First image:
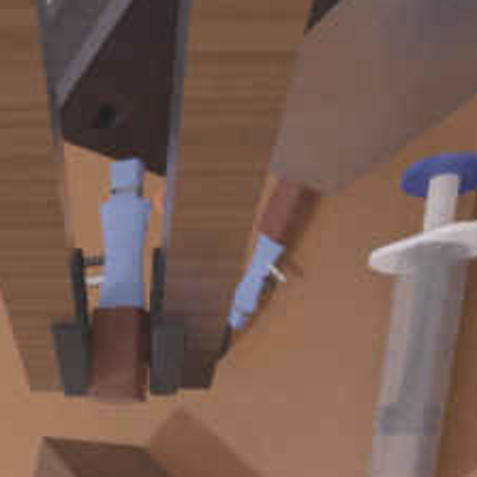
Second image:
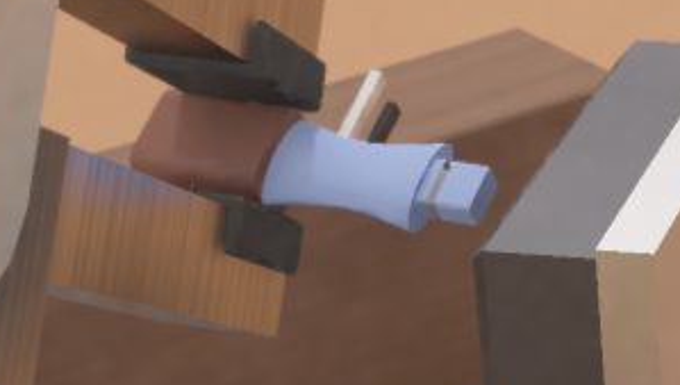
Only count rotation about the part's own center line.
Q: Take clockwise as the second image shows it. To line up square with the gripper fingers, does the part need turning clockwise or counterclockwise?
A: counterclockwise
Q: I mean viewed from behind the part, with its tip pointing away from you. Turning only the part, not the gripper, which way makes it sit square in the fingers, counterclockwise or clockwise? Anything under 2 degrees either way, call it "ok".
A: clockwise
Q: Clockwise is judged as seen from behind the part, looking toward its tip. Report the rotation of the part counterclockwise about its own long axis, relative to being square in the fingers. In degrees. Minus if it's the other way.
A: 27
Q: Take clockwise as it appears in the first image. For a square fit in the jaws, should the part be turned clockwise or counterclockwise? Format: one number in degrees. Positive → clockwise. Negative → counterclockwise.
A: 27
